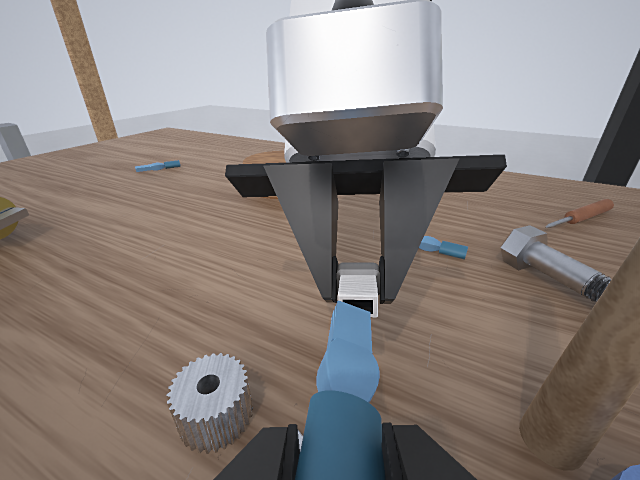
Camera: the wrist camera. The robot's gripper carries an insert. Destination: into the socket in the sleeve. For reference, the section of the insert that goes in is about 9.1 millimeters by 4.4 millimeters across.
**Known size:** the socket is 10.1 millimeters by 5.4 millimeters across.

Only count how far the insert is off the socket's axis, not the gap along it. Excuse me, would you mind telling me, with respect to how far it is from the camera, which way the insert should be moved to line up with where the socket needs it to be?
Farther from the camera
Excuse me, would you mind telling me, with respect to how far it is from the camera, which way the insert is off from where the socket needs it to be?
Too near the camera
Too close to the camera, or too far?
Too close.
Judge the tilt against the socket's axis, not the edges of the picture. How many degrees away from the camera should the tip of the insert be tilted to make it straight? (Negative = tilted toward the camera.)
-2°
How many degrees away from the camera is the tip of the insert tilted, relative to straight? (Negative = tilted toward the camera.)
2°
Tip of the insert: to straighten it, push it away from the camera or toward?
Toward
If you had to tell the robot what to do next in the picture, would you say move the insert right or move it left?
I'd say move it right.
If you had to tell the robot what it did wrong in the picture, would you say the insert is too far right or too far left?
I'd say it's too far left.
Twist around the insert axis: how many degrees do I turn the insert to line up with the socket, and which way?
22°, counterclockwise
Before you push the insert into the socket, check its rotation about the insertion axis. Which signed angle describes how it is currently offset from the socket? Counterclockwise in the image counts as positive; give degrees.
-22°
